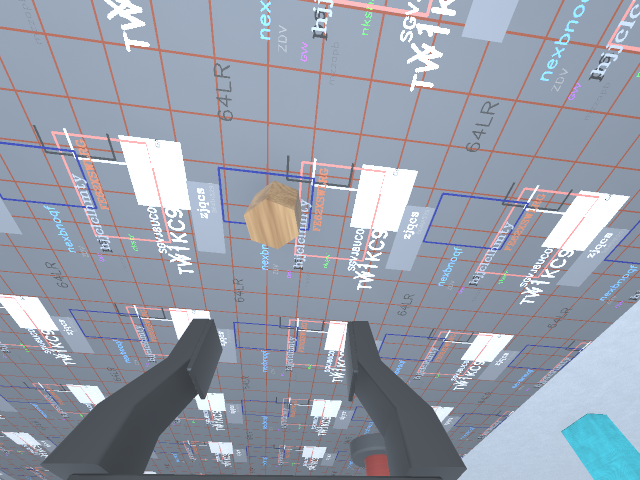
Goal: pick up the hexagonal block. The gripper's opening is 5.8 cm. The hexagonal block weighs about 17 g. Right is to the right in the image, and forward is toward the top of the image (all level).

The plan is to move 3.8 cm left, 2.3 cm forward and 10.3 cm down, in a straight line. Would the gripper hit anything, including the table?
Yes.

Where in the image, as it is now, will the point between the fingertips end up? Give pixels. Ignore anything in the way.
(247, 198)

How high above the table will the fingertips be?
-0.5 cm

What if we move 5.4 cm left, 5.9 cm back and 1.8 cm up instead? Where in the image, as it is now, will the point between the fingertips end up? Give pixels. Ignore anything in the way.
(184, 436)

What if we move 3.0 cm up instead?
(271, 406)

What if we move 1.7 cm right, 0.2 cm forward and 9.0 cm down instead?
(320, 232)

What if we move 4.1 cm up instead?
(266, 444)
